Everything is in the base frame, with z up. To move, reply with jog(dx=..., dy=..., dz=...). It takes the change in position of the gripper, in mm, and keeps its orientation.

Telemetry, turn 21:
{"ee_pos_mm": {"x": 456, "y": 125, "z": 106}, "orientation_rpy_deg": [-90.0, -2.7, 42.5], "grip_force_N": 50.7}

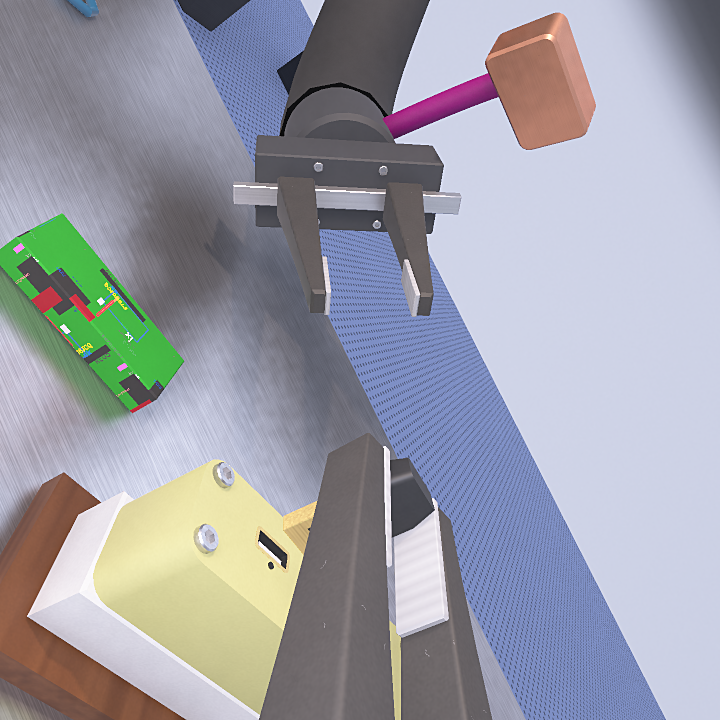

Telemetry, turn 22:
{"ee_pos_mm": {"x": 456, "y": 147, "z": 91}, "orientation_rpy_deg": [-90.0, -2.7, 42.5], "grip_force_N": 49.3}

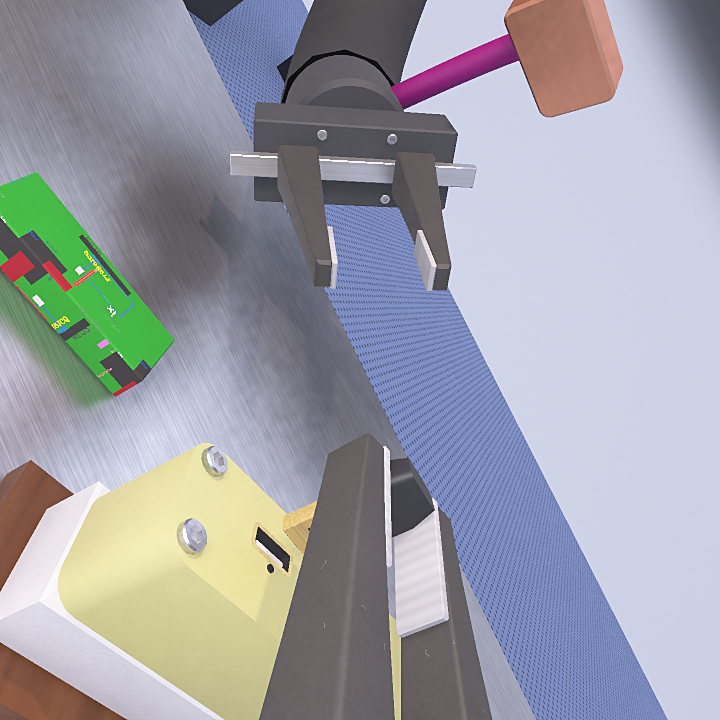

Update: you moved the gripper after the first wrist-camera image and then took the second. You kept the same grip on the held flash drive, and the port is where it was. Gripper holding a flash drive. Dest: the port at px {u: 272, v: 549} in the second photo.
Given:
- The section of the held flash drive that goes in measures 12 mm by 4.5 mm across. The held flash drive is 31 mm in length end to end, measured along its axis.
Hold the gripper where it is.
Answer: jog(dx=0, dy=0, dz=0)

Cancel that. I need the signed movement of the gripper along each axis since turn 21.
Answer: {"x": 0, "y": 22, "z": -15}

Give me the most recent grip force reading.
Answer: 49.3 N

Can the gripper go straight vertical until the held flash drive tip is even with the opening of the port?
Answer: jog(dx=0, dy=0, dz=-7)
